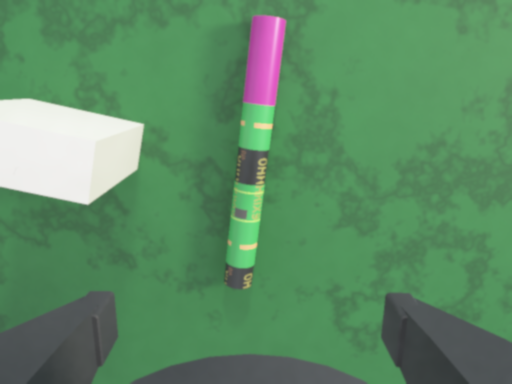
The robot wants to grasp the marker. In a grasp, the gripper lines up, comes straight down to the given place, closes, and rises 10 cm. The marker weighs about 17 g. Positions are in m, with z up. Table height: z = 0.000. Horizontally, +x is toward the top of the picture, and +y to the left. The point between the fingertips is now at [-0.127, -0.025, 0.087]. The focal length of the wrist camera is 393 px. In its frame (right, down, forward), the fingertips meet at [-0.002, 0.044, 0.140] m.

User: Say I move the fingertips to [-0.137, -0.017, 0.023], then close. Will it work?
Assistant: No.
